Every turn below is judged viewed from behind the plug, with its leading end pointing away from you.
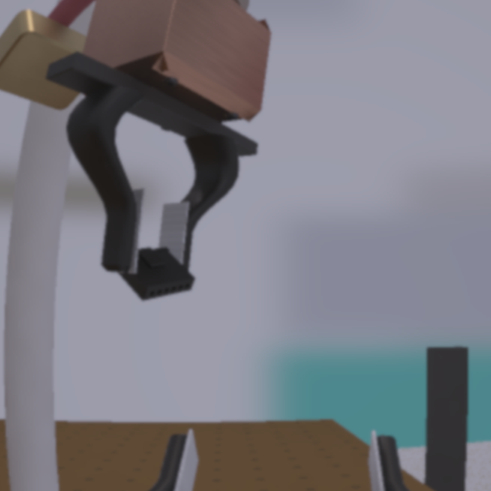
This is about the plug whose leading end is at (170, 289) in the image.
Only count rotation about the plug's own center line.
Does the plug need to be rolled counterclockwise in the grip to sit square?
yes
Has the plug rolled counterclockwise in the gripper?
no
